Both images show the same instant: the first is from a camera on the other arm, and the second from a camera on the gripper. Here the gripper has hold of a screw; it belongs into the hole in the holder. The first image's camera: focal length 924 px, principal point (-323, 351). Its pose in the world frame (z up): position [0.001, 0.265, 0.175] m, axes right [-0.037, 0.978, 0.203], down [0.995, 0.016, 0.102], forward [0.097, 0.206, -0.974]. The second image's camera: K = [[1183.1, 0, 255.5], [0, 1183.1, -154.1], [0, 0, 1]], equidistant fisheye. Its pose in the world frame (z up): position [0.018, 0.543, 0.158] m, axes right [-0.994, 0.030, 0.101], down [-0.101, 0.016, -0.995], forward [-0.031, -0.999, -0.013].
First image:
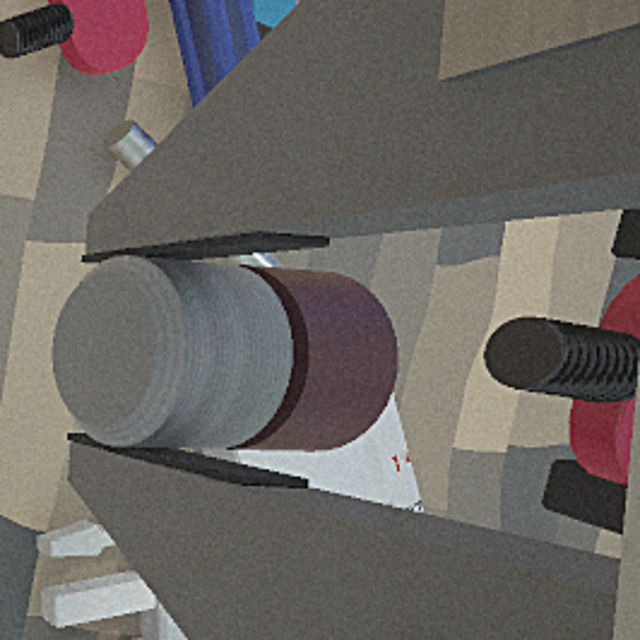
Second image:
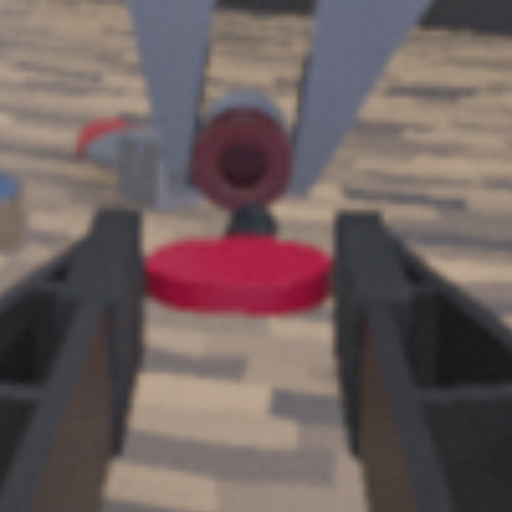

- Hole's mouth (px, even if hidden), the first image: (313, 361)
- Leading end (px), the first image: (521, 352)
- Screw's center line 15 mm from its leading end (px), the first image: (628, 370)
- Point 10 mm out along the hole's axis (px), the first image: (394, 365)
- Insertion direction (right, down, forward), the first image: [-0.97, -0.05, -0.22]
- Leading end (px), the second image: (253, 226)
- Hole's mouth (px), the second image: (242, 168)
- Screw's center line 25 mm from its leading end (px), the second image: (235, 284)
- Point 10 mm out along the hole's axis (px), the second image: (241, 185)
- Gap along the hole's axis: 27.2 mm
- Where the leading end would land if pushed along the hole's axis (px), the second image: (253, 173)
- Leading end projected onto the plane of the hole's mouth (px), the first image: (308, 339)

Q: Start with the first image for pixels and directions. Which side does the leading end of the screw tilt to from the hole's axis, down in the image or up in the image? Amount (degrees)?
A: Up, 5 deg

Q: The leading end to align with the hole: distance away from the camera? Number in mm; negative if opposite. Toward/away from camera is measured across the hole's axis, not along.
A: -0.7

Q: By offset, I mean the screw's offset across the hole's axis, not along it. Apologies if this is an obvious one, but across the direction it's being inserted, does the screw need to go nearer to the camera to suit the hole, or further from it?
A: nearer

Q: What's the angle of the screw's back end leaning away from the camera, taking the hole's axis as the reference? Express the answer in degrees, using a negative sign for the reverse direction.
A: -1

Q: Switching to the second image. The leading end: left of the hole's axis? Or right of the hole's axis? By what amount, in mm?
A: Right, 2.0 mm
